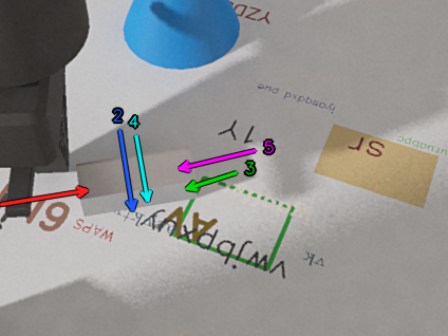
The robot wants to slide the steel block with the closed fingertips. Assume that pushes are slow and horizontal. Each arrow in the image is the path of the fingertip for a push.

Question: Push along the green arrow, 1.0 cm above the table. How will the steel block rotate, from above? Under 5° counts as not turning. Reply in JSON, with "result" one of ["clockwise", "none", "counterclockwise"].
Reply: {"result": "clockwise"}
